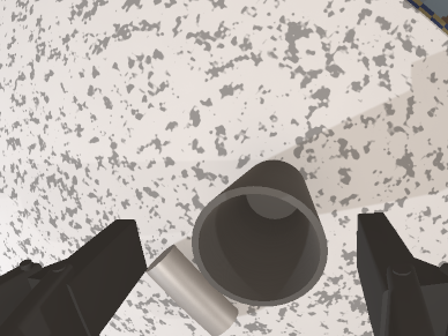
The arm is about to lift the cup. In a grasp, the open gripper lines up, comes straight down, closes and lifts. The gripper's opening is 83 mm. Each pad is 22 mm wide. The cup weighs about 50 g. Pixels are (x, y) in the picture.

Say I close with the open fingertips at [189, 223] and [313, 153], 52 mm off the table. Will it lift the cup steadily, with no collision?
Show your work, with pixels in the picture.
Way in: clear.
The fingers overlap it by 35 mm from their tips.
Width at the pads: 61 mm
Once gripped, the pads press on it about 20° from head-on.
Weight: about 50 g
Center of mass: [267, 214], 22 mm horizontally from the middle of where it's gripped
The pads can hold that.
Answer: Yes.
